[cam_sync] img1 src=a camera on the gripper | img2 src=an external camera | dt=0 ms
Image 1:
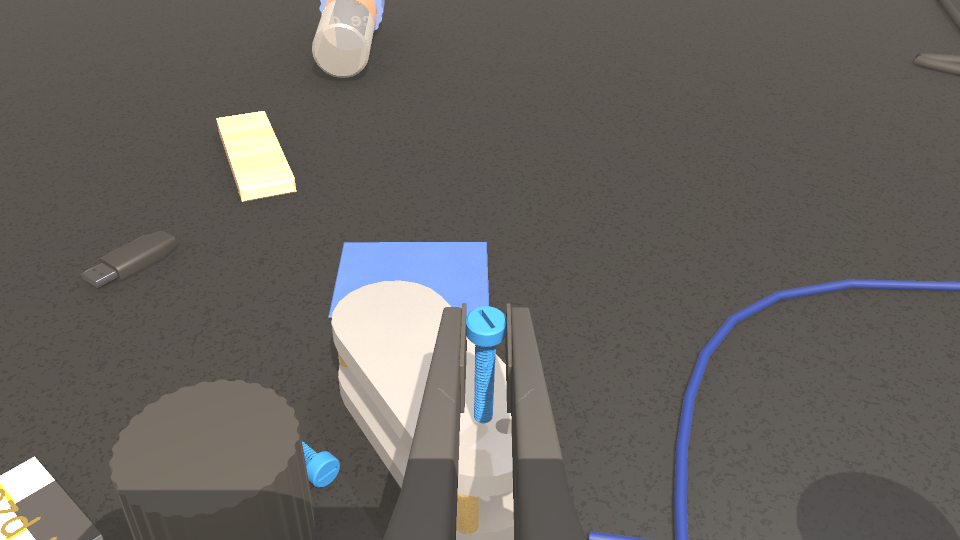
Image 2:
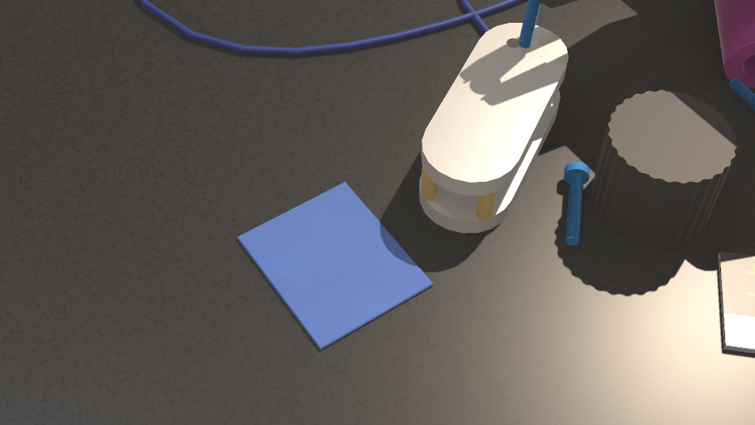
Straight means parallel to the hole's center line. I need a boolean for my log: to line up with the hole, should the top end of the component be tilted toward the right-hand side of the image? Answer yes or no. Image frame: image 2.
no
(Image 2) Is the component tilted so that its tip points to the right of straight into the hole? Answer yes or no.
no
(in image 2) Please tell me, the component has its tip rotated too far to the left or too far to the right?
Too far to the left.
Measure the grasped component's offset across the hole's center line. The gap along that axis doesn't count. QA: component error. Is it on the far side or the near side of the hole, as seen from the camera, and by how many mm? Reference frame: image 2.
Near side, 3.4 mm
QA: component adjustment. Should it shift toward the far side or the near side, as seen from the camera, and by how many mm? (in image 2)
Far side, 3.4 mm
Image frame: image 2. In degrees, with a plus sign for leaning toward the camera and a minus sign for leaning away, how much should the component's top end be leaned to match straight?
+4.6°
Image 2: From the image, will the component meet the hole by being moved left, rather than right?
Yes
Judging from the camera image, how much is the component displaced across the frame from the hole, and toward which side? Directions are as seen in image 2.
3.3 mm toward the right
